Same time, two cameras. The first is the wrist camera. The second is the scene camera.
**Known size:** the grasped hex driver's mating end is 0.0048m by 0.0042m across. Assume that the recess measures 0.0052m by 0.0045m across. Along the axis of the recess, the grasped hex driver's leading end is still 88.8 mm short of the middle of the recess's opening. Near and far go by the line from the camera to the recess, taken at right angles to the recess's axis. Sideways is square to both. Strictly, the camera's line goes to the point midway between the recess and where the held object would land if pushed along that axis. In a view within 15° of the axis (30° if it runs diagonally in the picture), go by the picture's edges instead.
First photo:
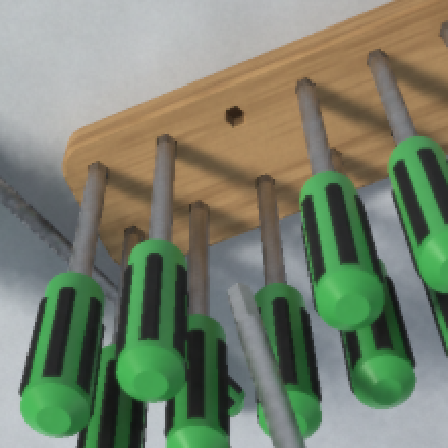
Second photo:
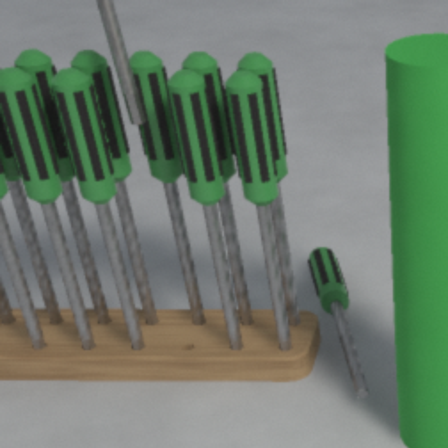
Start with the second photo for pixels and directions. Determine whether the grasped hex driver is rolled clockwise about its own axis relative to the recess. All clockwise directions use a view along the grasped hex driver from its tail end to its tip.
No
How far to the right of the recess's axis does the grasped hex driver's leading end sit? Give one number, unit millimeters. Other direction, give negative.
0.3
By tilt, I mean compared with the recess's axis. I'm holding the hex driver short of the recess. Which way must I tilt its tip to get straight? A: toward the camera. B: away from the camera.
B
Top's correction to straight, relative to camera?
10.4° toward the camera.
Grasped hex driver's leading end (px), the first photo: [238, 292]
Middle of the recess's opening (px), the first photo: [235, 117]
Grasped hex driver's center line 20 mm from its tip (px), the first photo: [261, 360]
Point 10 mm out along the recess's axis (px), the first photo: [236, 132]
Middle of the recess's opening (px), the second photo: [187, 346]
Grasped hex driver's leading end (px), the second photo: [138, 123]
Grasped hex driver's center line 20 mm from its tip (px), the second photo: [121, 61]
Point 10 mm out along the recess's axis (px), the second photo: [182, 324]
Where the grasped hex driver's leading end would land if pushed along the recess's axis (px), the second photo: [189, 349]
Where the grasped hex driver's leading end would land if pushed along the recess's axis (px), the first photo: [229, 112]
